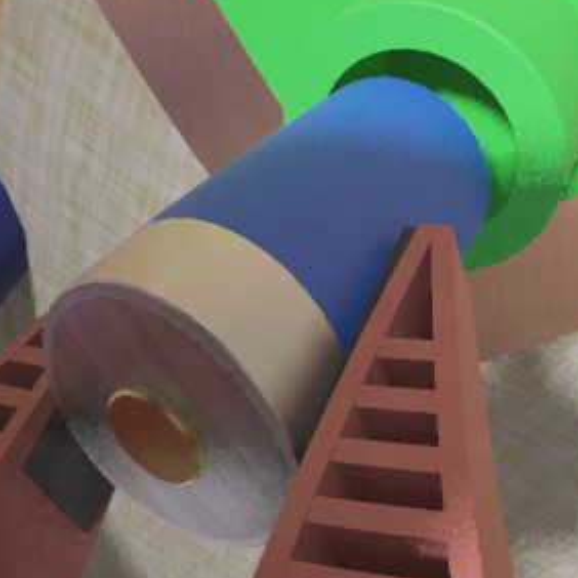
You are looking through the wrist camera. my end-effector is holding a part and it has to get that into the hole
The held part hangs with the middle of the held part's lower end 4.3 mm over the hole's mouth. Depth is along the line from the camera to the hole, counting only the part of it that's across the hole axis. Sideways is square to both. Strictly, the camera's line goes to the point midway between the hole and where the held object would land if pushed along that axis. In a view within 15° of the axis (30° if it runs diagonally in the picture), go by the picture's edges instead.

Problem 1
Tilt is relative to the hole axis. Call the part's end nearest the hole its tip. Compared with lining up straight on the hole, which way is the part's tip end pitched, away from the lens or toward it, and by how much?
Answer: Away from the lens, 5°
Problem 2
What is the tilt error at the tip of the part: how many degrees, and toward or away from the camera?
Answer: 5° away from the camera
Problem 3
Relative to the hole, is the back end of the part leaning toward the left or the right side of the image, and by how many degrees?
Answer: Toward the left side, 6 degrees
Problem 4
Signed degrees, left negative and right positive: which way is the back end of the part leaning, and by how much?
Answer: -6°
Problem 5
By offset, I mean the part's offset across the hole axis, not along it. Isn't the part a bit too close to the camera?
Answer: No
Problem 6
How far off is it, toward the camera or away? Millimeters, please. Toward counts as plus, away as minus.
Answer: -2 mm
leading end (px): (393, 176)
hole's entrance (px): (416, 149)
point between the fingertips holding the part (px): (301, 259)
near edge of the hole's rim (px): (472, 73)
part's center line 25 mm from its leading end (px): (298, 273)
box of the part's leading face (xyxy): [305, 76, 489, 268]
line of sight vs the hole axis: 36°
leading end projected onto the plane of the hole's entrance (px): (405, 160)
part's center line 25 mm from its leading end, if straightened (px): (309, 302)
